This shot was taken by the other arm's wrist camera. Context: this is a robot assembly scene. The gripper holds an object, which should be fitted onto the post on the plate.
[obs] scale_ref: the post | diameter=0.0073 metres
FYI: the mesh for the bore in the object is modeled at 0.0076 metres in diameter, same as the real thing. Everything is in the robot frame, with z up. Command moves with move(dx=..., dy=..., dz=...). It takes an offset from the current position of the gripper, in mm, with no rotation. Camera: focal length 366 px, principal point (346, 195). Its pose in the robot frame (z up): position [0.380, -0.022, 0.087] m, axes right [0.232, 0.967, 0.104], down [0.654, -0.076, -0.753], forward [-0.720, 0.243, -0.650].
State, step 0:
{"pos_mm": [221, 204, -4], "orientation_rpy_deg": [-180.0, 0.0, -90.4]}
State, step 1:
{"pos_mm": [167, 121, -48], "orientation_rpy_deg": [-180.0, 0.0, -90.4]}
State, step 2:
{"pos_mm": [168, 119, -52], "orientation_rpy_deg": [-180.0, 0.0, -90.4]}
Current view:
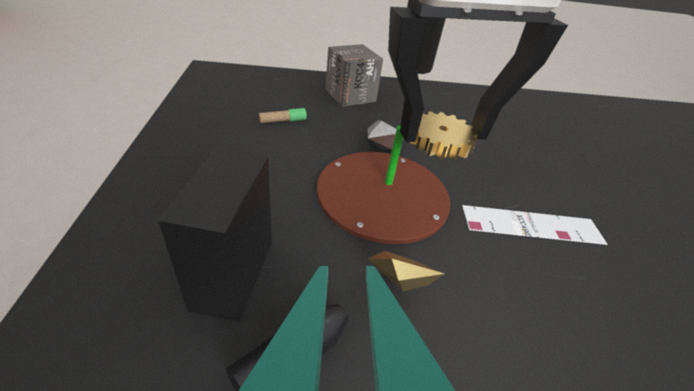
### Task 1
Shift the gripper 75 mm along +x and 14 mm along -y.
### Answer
move(dx=75, dy=-14, dz=0)
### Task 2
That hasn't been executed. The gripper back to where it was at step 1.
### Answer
move(dx=-1, dy=2, dz=4)
